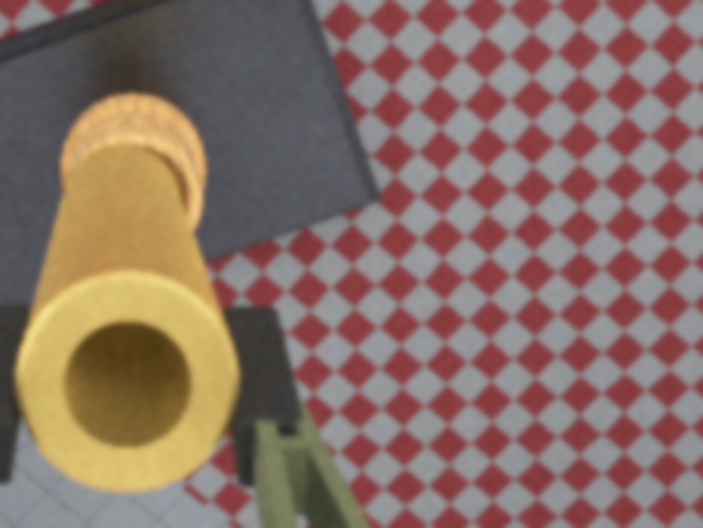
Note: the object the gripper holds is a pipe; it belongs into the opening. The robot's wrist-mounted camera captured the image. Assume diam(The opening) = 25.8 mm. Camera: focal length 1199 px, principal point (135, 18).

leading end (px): (120, 201)
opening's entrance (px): (133, 200)
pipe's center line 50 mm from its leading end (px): (122, 250)
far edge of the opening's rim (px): (132, 254)
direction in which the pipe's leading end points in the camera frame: [-0.02, -0.01, 1.00]
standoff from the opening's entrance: 24.9 mm
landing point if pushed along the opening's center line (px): (121, 163)
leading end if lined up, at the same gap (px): (133, 241)
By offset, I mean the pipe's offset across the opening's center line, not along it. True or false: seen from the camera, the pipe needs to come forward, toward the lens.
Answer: False
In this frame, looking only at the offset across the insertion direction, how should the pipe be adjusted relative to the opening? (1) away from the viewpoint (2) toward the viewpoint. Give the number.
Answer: 1
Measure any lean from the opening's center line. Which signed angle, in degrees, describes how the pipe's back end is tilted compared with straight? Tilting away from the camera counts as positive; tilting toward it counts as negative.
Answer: -11°
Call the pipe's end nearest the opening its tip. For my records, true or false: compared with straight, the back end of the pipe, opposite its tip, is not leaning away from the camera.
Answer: True
